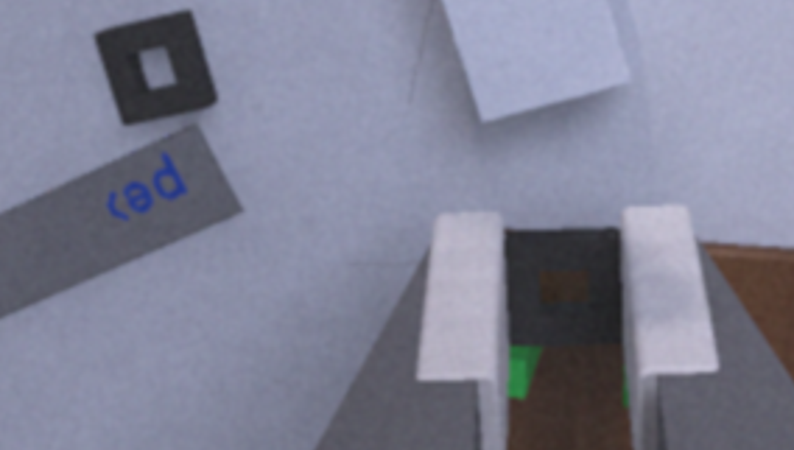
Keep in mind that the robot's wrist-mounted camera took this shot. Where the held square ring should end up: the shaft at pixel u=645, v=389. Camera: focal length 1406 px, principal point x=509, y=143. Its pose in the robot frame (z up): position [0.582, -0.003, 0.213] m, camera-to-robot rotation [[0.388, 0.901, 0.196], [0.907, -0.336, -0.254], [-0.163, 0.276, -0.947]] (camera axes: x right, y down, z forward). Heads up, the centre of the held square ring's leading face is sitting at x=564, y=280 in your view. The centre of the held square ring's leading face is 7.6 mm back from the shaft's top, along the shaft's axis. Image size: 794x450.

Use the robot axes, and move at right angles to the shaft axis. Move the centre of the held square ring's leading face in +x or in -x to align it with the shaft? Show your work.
Move right ≈ 14.9 mm, along [0.57, 0.82, 0.00]
Move away from the camera ≈ 16.9 mm, along [0.82, -0.57, 0.00]
x: 14.9 × 0.57 + 16.9 × 0.82 = 22.4 mm
Answer: +x
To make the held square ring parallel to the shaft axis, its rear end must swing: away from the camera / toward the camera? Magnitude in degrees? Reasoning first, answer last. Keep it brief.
Leading end at x=564, y=280
10 mm back along its center line: x=564, y=312
If it were straight, that would be at x=554, y=308
The difference has a component of 1.8 px away from the camera
At about 6.9 px/mm, that's 1.8 / 6.9 = 0.3 mm
Its rear end leans asin(0.3 / 10) = 2° that way, so its leading end points toward the camera
Answer: toward, 2°
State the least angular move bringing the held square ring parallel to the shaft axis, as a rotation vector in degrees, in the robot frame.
[6, -6, 0]
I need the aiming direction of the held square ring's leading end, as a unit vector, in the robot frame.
[-0.10, -0.10, -0.99]
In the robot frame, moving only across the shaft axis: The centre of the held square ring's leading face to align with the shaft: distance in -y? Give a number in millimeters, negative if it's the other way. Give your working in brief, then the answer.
Move right ≈ 14.9 mm, along [0.57, 0.82, 0.00]
Move away from the camera ≈ 16.9 mm, along [0.82, -0.57, 0.00]
y: 14.9 × 0.82 + 16.9 × -0.57 = 2.6 mm
Answer: -2.6
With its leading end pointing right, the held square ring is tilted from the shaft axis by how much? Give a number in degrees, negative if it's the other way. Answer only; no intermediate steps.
-8
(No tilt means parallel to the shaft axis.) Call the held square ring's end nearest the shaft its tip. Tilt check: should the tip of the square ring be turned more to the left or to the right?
right
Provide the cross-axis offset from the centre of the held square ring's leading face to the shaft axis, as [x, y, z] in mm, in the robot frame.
[22.4, 2.7, 0.0]
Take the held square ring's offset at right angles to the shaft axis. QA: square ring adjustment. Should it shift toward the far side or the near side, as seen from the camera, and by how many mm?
Far side, 16.9 mm
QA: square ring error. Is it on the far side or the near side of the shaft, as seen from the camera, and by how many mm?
Near side, 16.9 mm
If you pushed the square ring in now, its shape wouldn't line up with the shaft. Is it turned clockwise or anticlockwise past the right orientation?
It's turned anticlockwise past it.
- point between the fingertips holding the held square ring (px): x=563, y=271
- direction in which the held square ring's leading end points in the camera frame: [0.03, -0.33, 0.94]
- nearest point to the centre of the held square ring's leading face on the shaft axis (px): x=641, y=412
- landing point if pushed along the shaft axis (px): x=570, y=261
